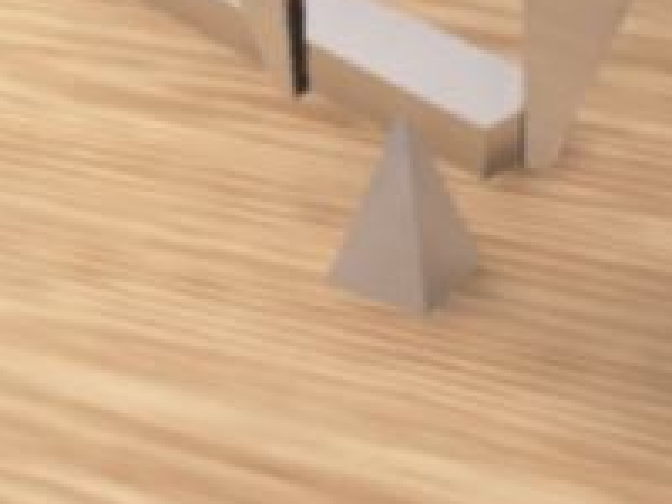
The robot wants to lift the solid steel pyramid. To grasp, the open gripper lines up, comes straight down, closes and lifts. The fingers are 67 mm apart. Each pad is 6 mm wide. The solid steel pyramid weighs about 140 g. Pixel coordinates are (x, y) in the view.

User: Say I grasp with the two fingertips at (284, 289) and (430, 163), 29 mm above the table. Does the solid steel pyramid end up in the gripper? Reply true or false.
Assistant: true
